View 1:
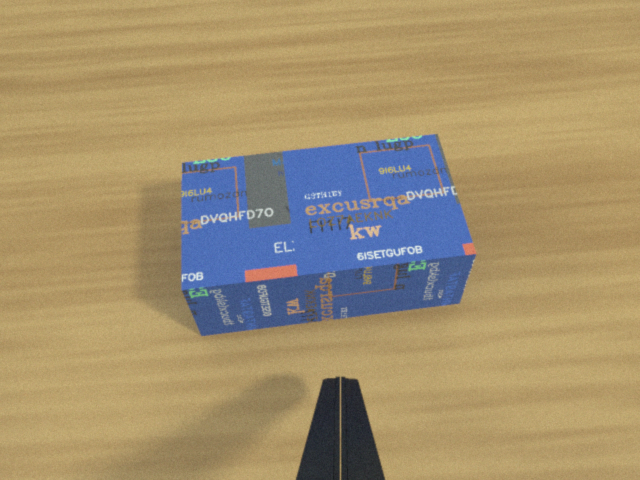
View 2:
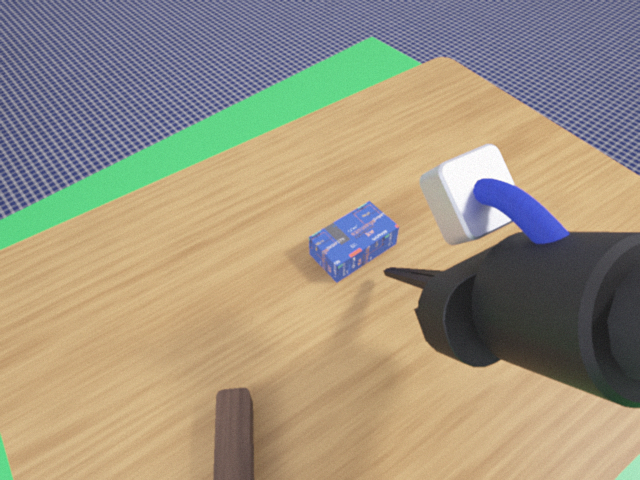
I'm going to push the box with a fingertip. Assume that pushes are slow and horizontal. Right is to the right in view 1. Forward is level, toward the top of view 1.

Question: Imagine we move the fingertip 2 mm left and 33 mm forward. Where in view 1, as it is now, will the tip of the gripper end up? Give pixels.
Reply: (328, 257)

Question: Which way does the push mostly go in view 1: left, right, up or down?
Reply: up

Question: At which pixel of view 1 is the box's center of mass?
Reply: (321, 233)

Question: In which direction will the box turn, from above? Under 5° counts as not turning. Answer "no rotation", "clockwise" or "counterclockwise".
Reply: no rotation

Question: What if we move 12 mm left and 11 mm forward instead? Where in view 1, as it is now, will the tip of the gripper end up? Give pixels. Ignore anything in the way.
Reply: (288, 339)
